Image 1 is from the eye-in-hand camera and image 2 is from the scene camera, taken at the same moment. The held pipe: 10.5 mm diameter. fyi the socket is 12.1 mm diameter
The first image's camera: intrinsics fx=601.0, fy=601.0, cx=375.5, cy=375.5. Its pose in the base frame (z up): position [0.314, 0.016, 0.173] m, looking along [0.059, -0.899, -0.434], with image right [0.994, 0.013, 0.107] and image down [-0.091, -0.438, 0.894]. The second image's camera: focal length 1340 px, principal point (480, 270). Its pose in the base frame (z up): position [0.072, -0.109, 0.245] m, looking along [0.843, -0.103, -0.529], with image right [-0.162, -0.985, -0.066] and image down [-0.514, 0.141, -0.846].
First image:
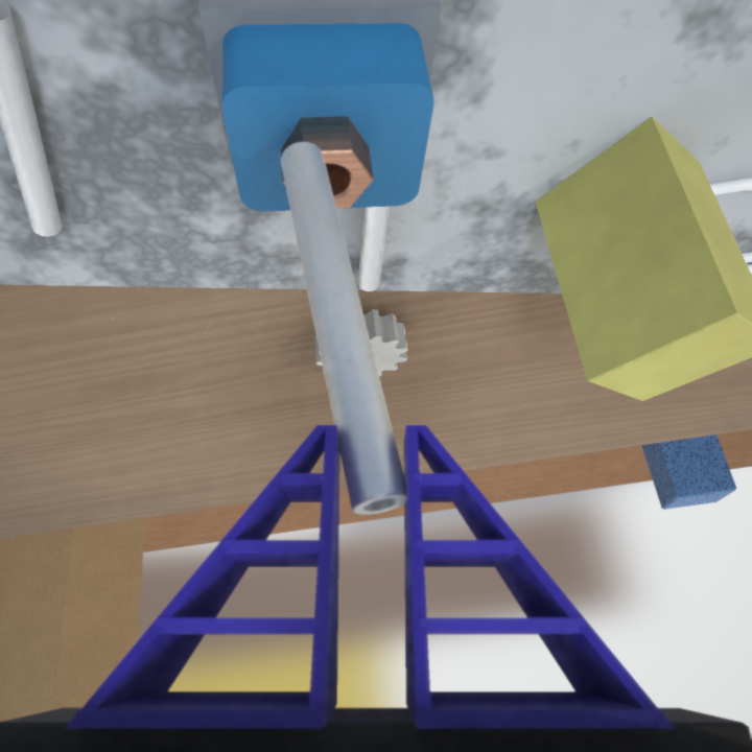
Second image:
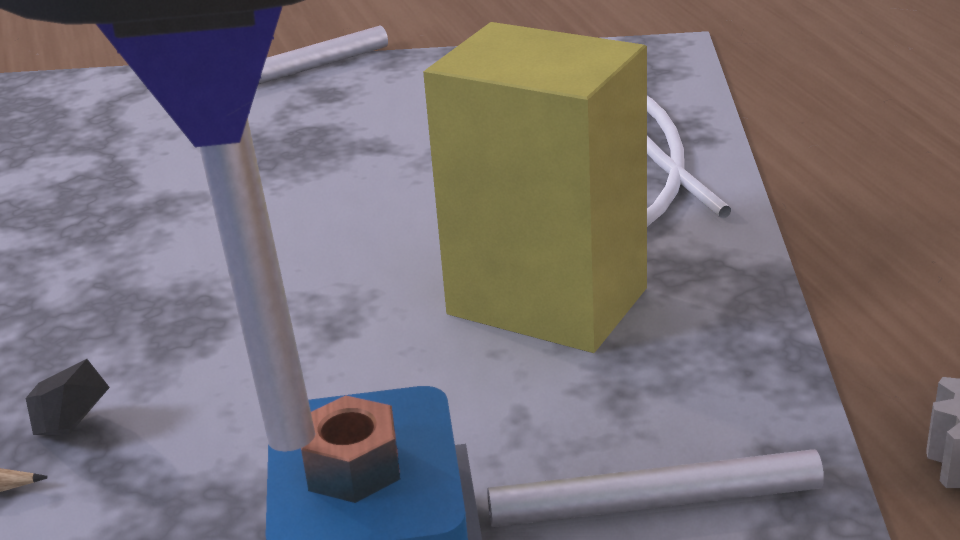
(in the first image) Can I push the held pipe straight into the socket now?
No. Tilt the held pipe's rear end 6° left and 3° away from the camera, pivoting on its tip. Shift the held pipe 6.2 mm right and 12.2 mm away from the camera. Then slide it straight in.
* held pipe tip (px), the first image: (302, 159)
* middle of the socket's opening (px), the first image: (328, 182)
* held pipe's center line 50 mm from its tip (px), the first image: (340, 327)
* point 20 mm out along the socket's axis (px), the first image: (334, 242)
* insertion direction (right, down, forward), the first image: [-0.11, -0.89, 0.43]
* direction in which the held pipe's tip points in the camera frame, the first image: [-0.22, -0.86, 0.46]
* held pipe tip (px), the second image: (291, 437)
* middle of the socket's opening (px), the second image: (347, 426)
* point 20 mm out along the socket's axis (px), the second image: (336, 354)
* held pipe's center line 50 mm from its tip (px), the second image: (246, 233)
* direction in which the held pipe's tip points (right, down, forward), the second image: [0.13, 0.89, 0.44]
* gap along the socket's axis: 3.8 mm
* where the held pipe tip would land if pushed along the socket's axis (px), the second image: (294, 451)
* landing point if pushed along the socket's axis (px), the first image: (301, 148)

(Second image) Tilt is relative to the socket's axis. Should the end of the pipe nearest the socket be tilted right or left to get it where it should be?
left

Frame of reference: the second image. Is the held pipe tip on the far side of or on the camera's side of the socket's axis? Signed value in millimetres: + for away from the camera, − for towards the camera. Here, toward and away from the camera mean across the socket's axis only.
-5.5

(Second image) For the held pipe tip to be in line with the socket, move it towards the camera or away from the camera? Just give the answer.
away
